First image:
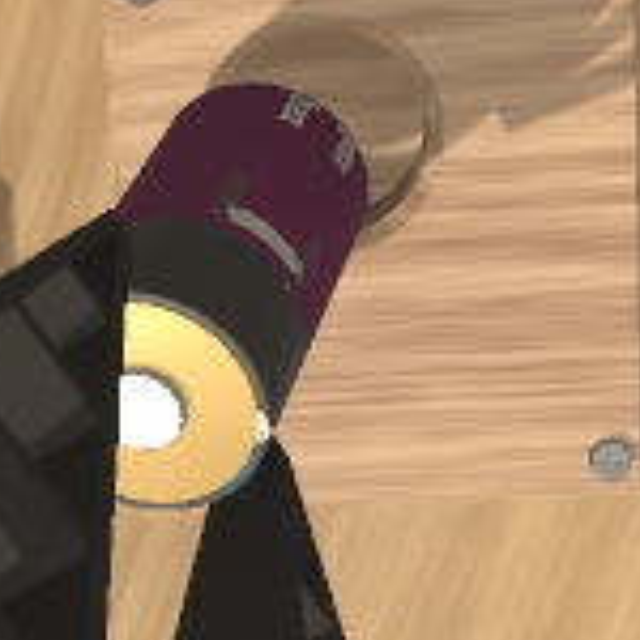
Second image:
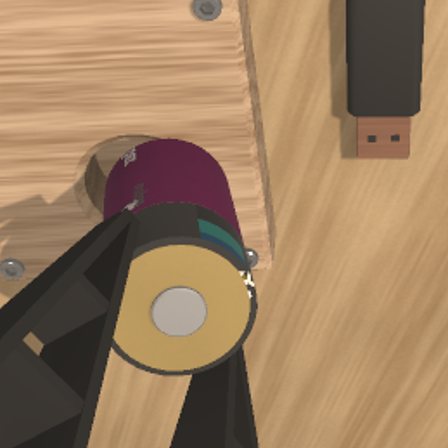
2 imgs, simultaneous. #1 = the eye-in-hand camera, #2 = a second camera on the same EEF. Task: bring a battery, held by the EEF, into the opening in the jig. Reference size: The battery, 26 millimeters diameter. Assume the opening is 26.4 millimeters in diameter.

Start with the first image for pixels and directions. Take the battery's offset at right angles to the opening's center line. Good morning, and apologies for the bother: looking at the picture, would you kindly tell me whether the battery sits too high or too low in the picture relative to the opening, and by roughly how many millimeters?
Too low, by 4.1 mm
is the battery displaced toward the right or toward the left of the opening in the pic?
toward the left
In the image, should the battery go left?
No
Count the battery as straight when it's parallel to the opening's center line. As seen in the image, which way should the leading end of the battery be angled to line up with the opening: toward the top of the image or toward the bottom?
bottom
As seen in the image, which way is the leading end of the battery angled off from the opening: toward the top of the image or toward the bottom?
top
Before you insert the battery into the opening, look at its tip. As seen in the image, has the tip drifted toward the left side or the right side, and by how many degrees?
The right side, 11.1 degrees
